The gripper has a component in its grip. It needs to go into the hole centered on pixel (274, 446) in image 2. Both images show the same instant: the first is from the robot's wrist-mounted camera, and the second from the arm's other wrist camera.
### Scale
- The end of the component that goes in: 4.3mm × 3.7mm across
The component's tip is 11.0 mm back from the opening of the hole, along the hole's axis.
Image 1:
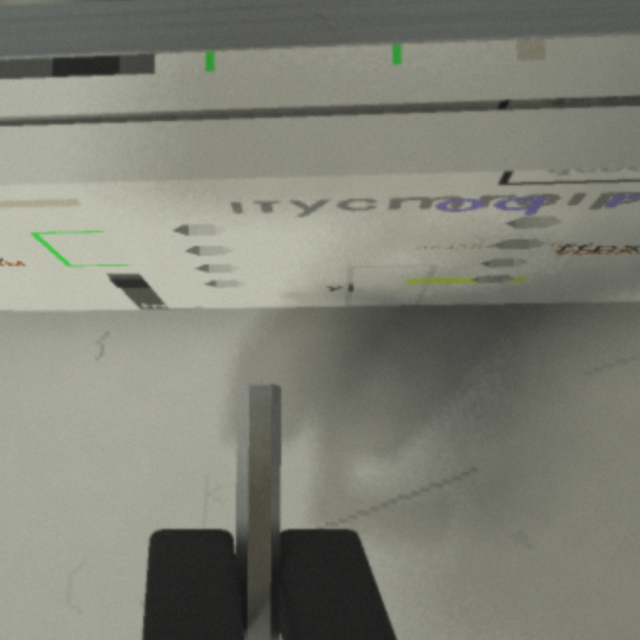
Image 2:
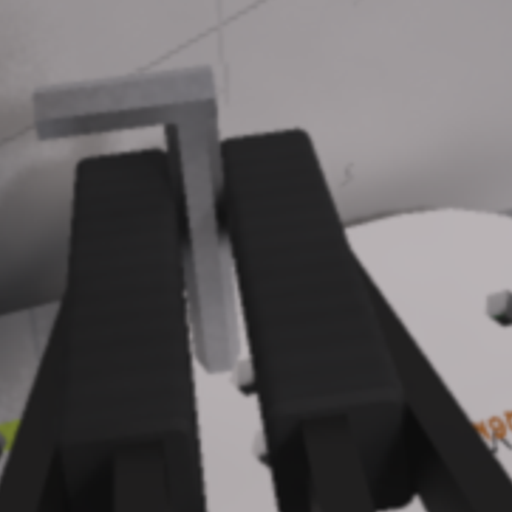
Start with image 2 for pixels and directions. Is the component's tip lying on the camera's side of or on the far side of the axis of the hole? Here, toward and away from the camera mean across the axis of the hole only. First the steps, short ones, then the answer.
Image 2: tip at [218, 356], hole at [274, 446]
Image 1: tip at [259, 384], hole at [218, 268]
Let g be the gap along the axis, d the offset away from image 2's camera, and s the offset to the right in image 2
s ≈ -4.2 mm
In image 2 it looks 7.9 mm out along the axis: 0.5 g + 0.86 d + 0.03 s = 7.9
In image 1 it looks 11.4 mm out along the axis: 0.98 g + 0.21 d - 0.01 s = 11.4
Solving: g = 11.0 mm, d = 3.0 mm
=> Far side
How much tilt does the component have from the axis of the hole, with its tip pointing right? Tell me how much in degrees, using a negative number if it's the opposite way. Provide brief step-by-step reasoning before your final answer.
Tip at [218, 356]
30 mm back along its center line: [191, 128]
If it were straight, that would be at [187, 133]
The difference has a component of 4.3 px right
At about 12.56 px/mm, that's 4.3 / 12.56 = 0.3 mm
Its back end leans asin(0.3 / 30) = 1° that way, so its tip points left
=> -1
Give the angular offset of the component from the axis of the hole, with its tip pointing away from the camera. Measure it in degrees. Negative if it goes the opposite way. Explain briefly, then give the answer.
If it were straight, the component would be seen about 34° from end-on
It's seen about 35° from end-on
Its back end leans 35 - 34 = 1° away from the camera, so its tip points towards the camera
=> -1
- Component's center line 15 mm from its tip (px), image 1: [258, 541]
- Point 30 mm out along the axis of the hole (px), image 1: [217, 588]
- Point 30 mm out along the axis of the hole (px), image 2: [253, 245]
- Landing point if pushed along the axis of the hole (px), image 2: [227, 422]
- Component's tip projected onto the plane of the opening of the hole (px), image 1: [258, 275]
